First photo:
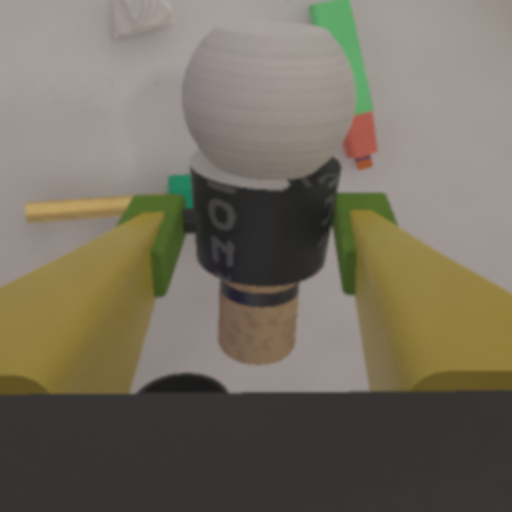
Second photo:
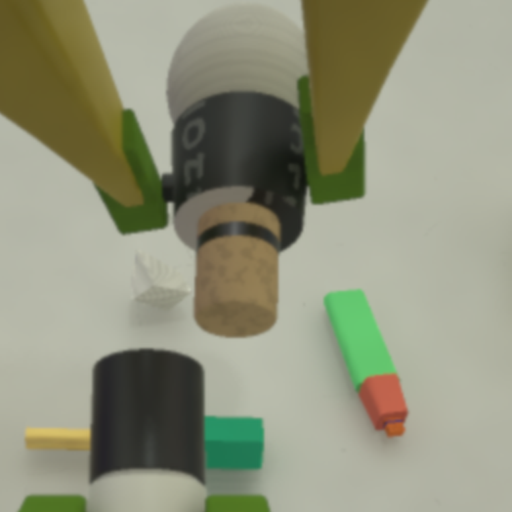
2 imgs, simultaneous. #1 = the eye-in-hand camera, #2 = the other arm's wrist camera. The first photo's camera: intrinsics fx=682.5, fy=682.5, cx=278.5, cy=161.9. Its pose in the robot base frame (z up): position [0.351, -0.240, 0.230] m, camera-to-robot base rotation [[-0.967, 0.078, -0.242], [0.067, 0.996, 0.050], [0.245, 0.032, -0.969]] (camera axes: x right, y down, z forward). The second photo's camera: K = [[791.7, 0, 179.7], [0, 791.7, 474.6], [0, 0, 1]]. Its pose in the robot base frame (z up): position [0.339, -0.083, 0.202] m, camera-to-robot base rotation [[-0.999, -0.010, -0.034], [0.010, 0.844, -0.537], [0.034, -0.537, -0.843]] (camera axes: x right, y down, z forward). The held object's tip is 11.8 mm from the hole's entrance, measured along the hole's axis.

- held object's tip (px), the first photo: x=256, y=342
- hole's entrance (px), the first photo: x=180, y=403
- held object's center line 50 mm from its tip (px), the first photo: x=267, y=121
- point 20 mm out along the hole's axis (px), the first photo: x=176, y=322
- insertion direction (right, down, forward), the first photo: [0.00, 0.95, 0.32]
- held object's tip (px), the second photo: x=235, y=320
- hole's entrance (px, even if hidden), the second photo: x=148, y=372
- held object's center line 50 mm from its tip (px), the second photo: x=242, y=110
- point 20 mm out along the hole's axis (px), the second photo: x=149, y=280
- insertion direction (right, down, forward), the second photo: [0.00, 0.96, -0.28]
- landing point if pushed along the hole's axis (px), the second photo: x=236, y=375
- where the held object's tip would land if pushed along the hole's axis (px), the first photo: x=256, y=388

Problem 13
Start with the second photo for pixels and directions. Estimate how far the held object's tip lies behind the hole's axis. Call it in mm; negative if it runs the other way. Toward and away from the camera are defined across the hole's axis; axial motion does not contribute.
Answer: 2

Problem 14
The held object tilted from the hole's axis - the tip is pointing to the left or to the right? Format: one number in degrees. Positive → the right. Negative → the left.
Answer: -3

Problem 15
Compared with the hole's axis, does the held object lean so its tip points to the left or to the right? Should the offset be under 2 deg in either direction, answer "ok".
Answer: left
